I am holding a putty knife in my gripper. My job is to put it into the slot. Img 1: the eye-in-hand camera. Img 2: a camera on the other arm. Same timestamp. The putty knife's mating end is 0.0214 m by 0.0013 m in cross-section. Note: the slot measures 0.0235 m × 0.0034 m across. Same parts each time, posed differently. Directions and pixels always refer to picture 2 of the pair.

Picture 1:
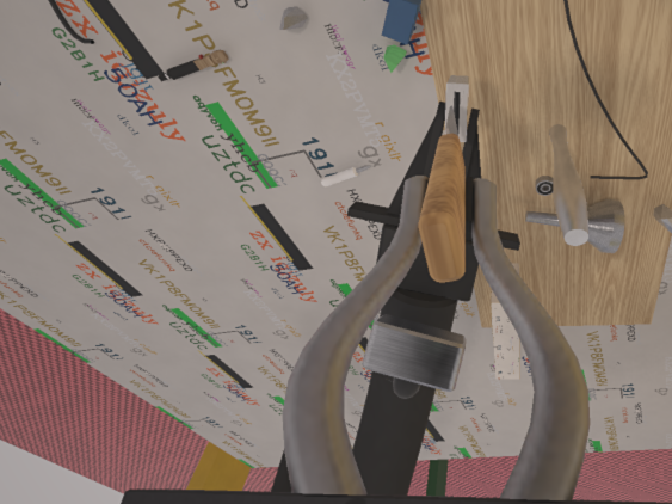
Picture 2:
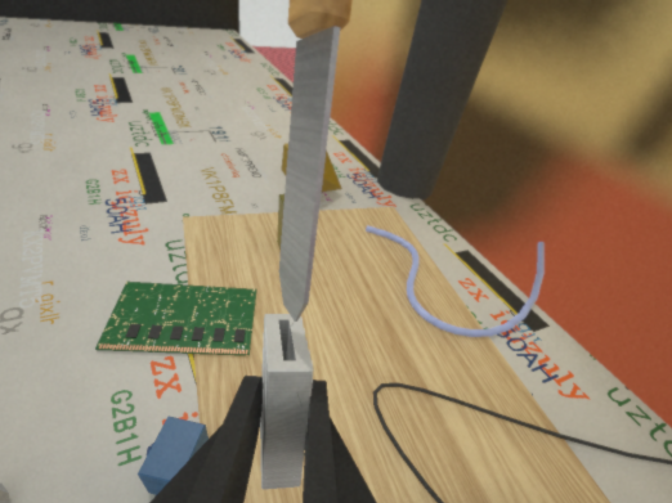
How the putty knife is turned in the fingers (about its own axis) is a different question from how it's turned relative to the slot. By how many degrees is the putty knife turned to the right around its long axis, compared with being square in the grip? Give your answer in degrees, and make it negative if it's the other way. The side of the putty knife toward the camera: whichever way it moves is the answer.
+13
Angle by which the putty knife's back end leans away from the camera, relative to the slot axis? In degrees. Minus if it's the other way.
0
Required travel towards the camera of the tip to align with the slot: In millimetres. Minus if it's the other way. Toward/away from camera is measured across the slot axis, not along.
-4
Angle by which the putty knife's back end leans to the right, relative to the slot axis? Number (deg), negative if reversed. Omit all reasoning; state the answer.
+1
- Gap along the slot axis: 10 mm

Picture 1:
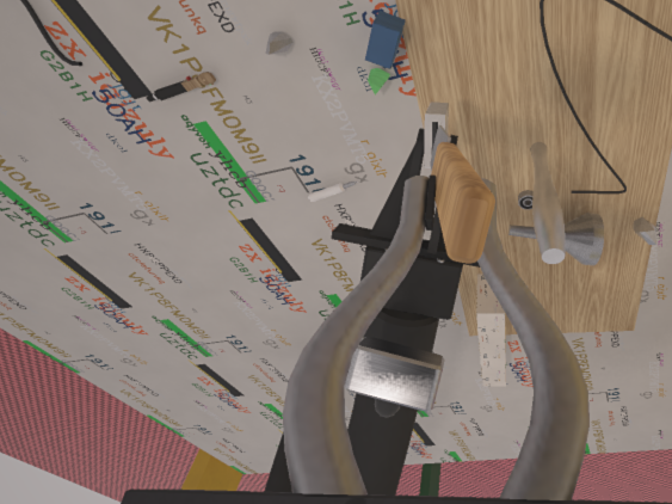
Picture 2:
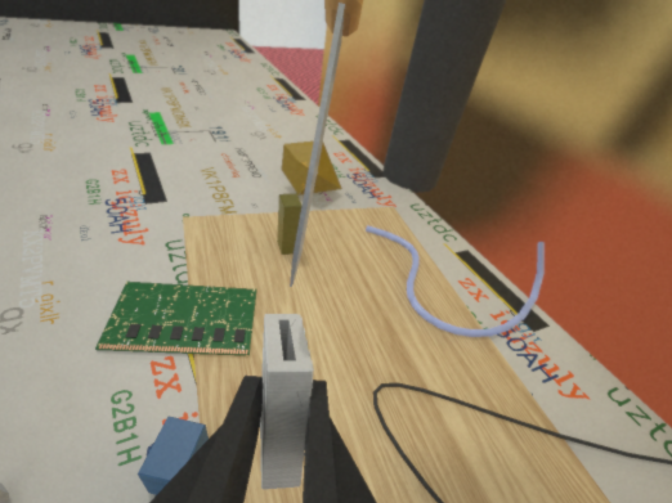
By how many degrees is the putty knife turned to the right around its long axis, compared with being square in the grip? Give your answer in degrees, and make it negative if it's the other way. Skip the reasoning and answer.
-11
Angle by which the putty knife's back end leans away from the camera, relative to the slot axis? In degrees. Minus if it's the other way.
+7
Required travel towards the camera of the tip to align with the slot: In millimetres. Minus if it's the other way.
+3
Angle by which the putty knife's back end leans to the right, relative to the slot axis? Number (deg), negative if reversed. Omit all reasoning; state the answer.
+6
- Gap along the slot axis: 17 mm

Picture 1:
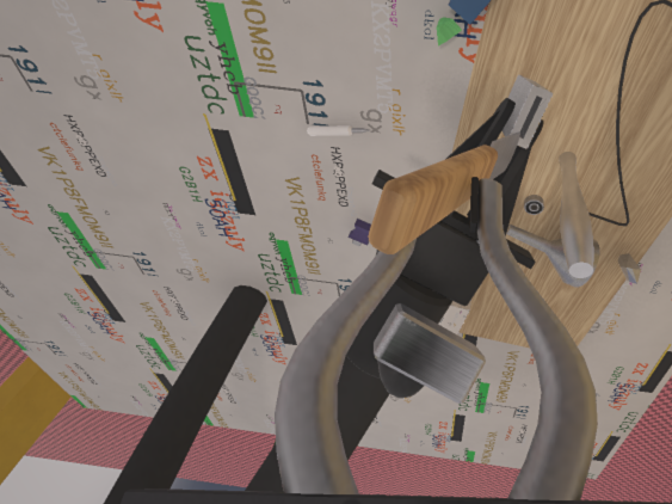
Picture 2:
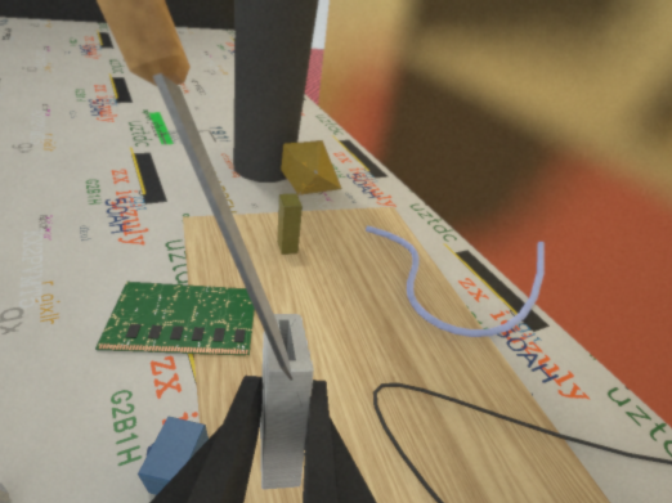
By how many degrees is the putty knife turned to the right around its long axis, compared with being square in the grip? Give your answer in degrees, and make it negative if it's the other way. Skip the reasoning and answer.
-18
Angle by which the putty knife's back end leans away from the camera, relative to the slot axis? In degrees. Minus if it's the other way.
-2
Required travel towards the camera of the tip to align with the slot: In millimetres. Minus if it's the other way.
-19
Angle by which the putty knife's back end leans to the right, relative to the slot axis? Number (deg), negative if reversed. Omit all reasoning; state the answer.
-23
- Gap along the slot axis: 2 mm

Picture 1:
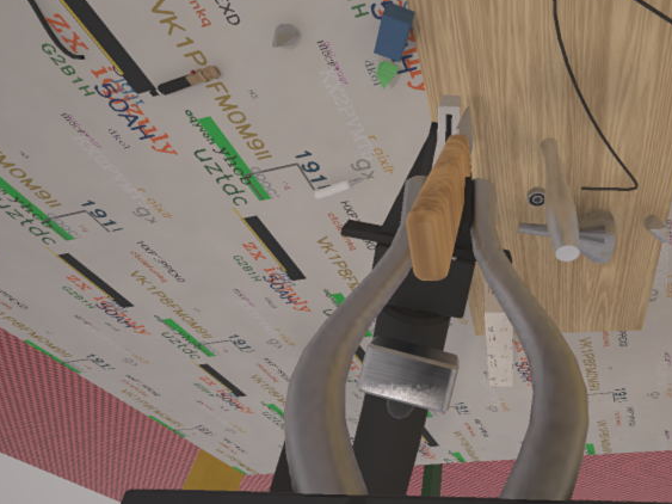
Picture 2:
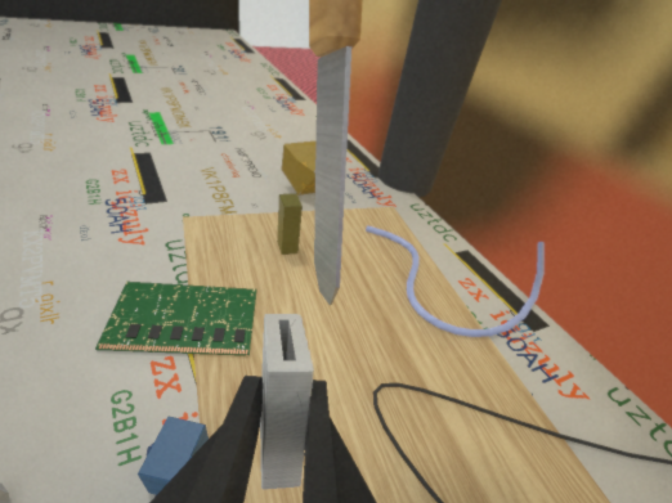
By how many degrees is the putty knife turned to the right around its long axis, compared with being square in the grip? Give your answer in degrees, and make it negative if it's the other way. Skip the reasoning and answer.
+8
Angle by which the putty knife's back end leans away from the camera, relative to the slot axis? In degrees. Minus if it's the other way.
-1
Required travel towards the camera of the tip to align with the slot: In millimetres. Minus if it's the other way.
+10
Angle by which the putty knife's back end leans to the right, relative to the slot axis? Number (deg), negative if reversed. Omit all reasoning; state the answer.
-5
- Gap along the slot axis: 10 mm

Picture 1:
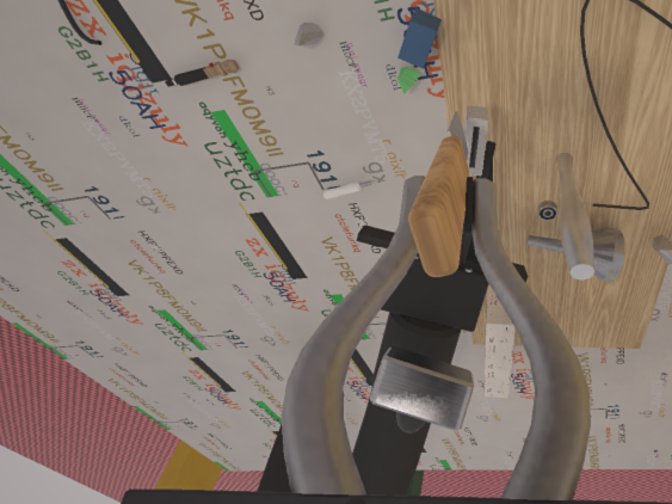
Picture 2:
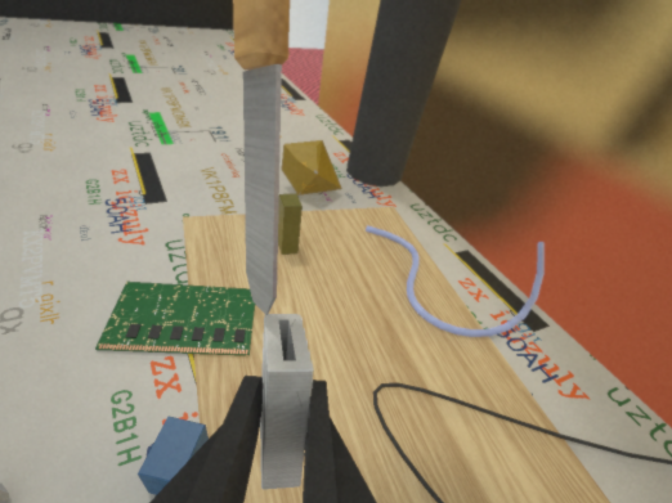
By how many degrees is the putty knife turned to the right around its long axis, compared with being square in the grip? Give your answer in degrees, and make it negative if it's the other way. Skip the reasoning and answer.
+17
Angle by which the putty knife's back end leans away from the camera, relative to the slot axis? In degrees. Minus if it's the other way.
+1
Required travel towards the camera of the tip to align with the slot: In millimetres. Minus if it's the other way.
+10
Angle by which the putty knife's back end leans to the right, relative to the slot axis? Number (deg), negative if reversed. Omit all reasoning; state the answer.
-2
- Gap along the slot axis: 5 mm

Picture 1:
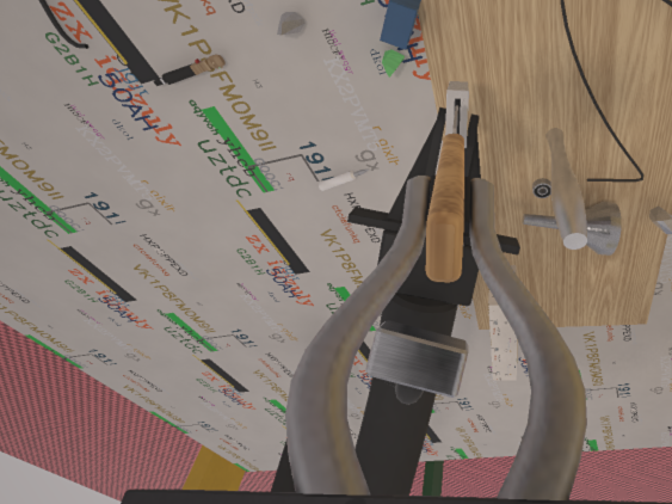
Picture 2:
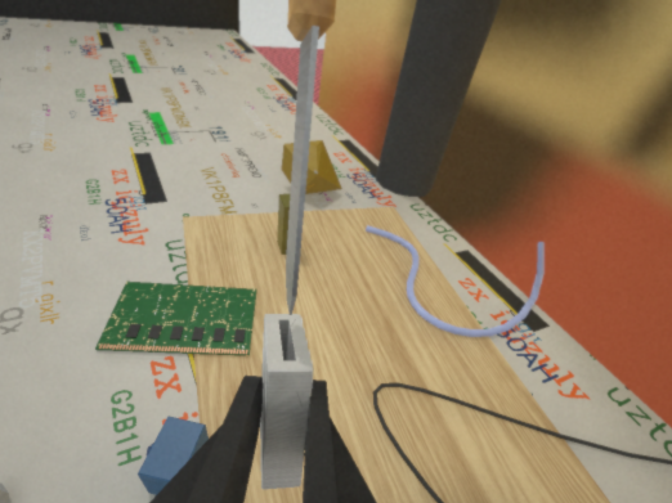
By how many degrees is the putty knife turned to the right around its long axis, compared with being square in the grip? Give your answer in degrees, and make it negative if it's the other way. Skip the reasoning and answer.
0
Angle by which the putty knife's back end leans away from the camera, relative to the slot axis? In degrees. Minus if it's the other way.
0
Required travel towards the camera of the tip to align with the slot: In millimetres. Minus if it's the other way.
0
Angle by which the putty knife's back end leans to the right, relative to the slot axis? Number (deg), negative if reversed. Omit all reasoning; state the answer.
0
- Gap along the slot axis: 10 mm
